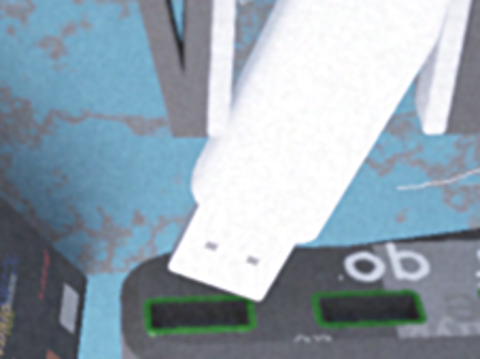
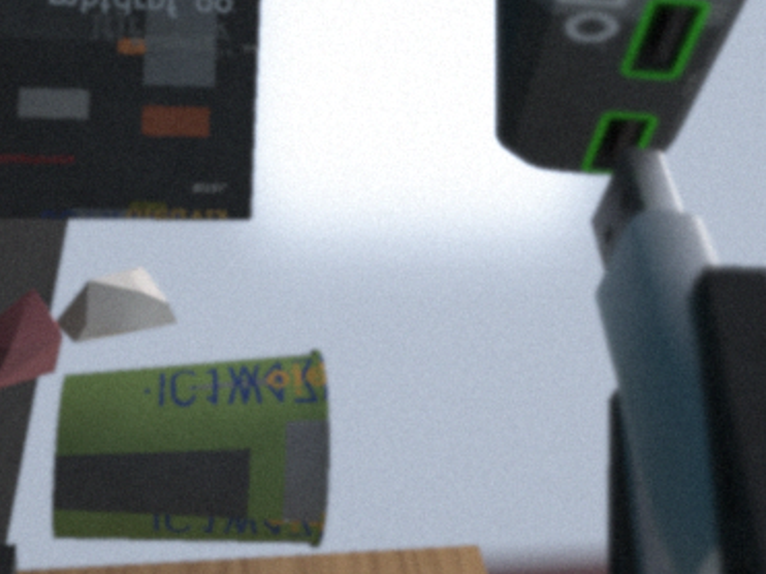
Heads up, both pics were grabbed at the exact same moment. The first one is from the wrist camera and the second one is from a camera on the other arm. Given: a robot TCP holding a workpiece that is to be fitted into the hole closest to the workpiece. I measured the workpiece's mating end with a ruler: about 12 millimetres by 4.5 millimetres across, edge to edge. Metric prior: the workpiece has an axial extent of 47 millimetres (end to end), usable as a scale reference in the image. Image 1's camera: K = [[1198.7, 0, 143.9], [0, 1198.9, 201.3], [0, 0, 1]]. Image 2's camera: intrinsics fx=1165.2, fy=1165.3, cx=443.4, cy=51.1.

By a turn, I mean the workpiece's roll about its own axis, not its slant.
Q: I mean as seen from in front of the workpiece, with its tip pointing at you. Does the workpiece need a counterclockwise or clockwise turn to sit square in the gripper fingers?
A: Clockwise
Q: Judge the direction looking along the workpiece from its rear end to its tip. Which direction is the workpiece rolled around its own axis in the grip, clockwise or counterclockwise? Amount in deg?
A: Clockwise, 9°
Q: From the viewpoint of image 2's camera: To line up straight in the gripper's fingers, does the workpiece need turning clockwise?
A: No
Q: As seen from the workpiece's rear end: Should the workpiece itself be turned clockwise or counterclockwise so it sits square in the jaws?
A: Counterclockwise
